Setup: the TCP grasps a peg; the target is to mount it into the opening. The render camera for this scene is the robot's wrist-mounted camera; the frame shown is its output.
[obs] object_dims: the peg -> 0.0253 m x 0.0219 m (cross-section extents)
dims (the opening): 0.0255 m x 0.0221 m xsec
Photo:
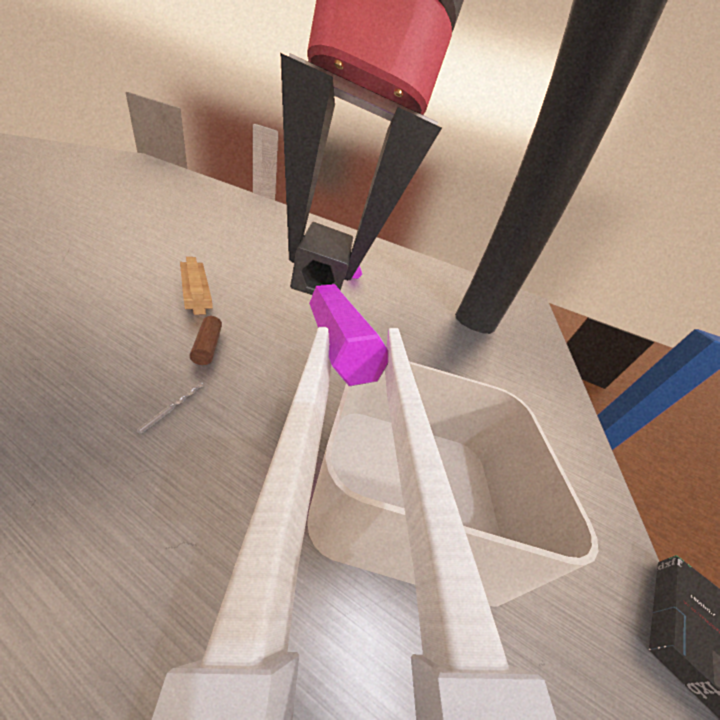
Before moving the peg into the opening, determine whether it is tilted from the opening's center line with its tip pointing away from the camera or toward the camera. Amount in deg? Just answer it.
21° away
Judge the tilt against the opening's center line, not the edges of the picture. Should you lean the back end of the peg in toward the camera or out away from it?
away
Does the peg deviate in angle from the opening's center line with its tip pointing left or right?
Left
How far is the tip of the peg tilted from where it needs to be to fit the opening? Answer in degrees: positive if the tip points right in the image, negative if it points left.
-11°
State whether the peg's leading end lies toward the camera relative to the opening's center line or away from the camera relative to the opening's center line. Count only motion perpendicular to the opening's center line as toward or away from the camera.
Away
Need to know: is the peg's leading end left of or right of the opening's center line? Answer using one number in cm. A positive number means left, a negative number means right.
-1.07
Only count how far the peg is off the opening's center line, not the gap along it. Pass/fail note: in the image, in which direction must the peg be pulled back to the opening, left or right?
Left
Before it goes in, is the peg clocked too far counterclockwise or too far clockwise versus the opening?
counterclockwise
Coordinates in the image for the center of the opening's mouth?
[318, 276]
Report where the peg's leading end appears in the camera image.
[326, 300]
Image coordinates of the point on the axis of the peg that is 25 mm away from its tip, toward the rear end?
[333, 311]
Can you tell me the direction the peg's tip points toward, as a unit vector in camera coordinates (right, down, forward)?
[-0.25, -0.44, 0.86]
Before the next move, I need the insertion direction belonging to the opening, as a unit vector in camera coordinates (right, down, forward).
[0.06, -0.68, 0.73]
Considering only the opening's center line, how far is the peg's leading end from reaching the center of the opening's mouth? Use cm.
2.06 cm
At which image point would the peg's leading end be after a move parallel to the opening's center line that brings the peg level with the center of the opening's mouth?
[330, 286]
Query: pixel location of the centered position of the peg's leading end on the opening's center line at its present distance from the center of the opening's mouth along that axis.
[313, 291]
